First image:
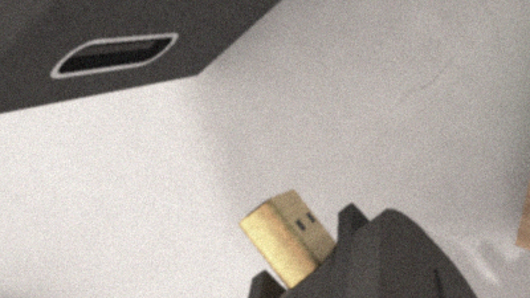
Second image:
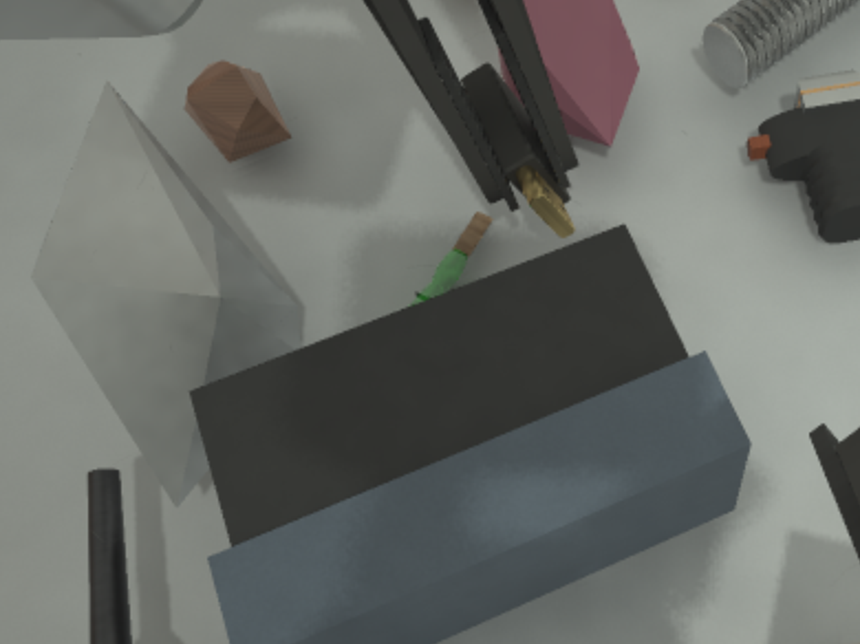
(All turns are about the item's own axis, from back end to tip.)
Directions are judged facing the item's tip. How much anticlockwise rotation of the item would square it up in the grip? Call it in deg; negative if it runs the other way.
-11
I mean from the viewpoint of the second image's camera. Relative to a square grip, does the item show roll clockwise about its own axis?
no
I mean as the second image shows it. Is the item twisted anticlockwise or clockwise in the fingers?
anticlockwise
